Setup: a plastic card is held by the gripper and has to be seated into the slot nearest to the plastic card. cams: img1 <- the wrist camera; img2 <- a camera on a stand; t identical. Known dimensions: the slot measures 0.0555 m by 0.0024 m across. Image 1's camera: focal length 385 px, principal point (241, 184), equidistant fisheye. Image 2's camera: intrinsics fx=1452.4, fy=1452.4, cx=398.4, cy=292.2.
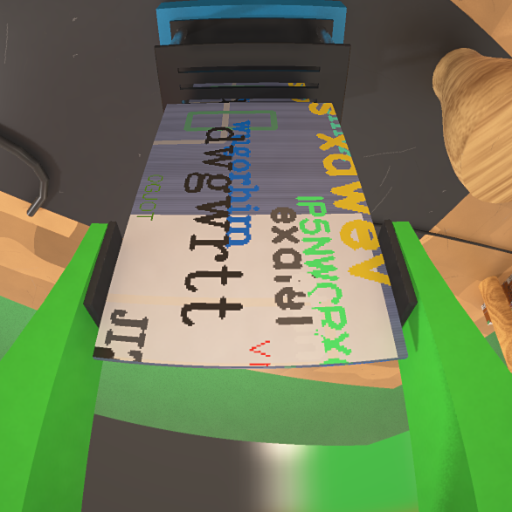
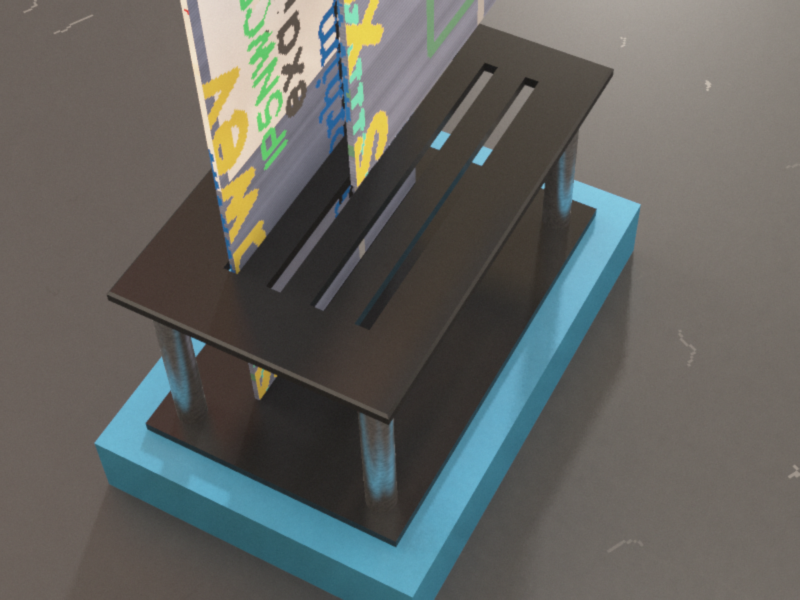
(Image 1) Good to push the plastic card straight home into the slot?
Yes. It's lined up and straight, so slide it straight in.
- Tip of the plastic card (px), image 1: (249, 103)
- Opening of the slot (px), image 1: (248, 68)
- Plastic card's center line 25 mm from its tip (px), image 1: (249, 147)
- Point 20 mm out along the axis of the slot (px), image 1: (249, 91)
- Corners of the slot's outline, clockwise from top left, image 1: (177, 67), (320, 66), (319, 72), (178, 73)
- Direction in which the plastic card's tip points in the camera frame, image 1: [0.01, -0.65, 0.76]
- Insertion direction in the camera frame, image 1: [0.01, -0.65, 0.76]
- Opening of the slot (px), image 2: (452, 194)
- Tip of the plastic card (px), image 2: (453, 54)
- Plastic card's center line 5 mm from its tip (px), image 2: (453, 25)
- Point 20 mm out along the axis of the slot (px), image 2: (453, 98)
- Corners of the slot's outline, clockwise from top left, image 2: (525, 76), (539, 81), (369, 330), (354, 323)
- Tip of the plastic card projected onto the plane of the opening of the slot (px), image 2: (452, 194)
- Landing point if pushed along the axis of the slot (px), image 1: (248, 68)
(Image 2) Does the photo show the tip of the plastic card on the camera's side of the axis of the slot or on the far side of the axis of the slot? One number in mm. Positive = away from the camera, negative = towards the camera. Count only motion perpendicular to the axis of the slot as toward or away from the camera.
0
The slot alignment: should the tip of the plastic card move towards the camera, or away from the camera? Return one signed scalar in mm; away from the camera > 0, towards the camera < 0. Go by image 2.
0
